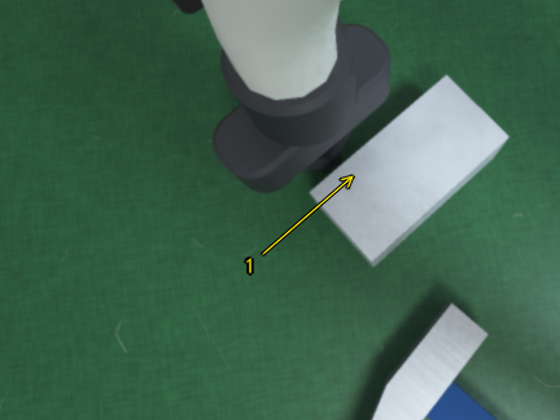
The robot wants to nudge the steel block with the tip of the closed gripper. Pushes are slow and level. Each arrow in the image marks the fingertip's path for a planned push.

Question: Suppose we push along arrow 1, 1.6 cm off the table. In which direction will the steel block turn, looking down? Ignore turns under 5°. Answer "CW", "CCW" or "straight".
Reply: CW
